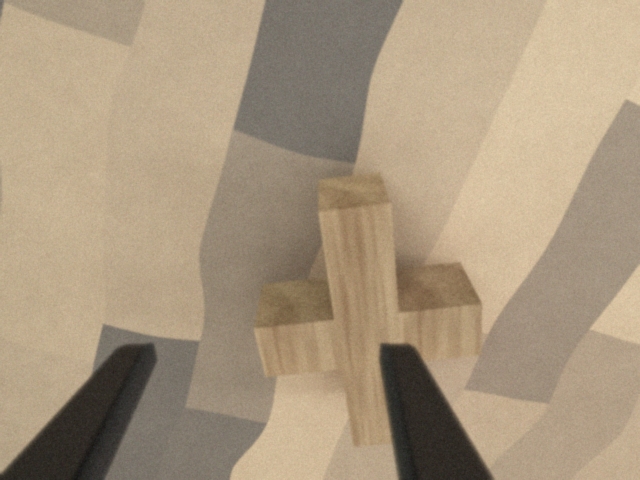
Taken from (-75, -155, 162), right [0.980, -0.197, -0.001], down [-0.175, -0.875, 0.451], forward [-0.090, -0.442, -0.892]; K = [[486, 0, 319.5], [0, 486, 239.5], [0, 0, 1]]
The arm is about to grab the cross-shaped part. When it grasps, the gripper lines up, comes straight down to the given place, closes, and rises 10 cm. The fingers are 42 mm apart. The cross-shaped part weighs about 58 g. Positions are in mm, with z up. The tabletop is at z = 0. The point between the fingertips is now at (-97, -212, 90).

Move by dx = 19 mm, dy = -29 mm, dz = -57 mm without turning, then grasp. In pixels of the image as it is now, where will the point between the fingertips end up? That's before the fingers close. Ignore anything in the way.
(366, 294)

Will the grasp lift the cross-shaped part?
No
